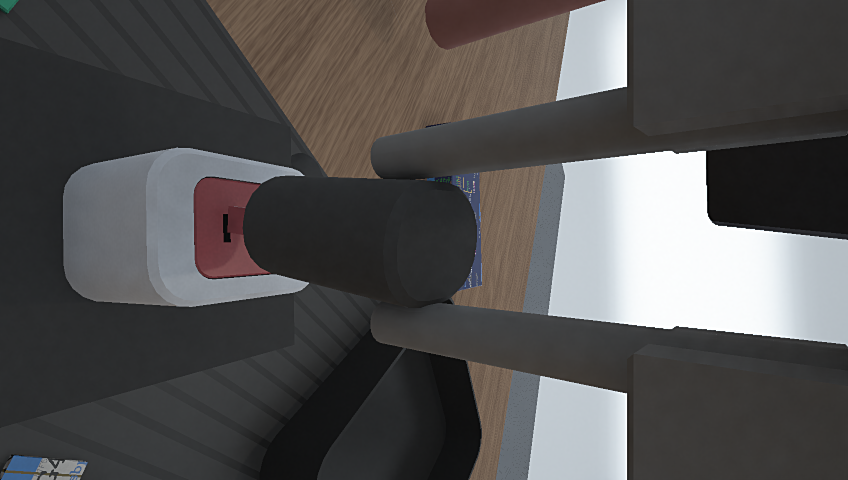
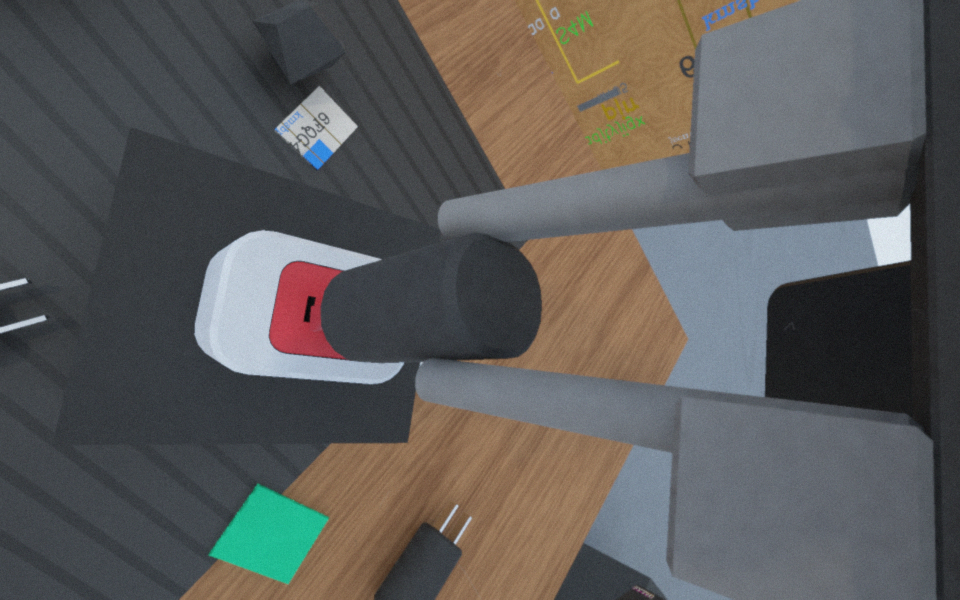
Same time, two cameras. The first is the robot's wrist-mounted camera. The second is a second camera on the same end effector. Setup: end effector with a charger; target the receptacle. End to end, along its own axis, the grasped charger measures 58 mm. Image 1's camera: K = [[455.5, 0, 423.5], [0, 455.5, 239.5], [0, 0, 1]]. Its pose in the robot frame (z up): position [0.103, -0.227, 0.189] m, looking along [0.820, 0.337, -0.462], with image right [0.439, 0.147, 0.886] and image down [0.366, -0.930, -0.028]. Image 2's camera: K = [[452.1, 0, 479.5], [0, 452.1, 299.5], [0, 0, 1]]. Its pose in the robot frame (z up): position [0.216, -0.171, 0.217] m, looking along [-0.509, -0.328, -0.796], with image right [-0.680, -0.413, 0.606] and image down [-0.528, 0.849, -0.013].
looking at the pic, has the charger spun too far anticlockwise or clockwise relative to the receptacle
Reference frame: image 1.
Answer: anticlockwise

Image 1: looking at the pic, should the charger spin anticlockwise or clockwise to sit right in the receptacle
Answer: clockwise

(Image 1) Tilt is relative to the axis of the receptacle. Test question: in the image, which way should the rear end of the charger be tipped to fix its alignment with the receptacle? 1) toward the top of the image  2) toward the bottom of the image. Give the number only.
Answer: 1

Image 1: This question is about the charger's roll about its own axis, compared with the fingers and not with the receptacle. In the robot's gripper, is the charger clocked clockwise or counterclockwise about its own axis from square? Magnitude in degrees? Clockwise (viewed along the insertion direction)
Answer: 2 degrees counterclockwise

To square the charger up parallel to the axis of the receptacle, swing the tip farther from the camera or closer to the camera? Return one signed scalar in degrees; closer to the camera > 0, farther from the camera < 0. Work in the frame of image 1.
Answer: 10

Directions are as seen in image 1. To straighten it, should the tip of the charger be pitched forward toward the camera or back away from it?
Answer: The tip should be pitched forward toward the camera.

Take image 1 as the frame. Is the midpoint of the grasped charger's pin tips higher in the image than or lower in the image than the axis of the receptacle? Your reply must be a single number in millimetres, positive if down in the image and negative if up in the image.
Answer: -2.3

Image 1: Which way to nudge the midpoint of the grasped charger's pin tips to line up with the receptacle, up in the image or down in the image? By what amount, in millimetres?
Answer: 2.3 mm down

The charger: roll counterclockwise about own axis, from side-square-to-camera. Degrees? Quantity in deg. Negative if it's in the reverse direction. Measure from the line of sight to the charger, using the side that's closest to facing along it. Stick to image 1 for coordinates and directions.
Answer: 7
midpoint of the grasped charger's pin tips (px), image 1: [253, 219]
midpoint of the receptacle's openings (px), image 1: [247, 228]
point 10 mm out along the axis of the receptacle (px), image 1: [276, 227]
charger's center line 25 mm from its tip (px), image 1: [318, 228]
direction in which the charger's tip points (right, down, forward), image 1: [-0.79, -0.11, 0.60]
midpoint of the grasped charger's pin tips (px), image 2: [334, 322]
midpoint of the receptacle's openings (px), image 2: [333, 313]
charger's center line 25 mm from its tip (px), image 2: [391, 313]
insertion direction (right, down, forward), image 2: [-0.61, 0.01, 0.80]
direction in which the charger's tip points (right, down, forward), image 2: [-0.74, 0.11, 0.66]
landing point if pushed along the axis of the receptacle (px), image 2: [331, 321]
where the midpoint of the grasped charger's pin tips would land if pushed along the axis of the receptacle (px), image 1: [247, 219]
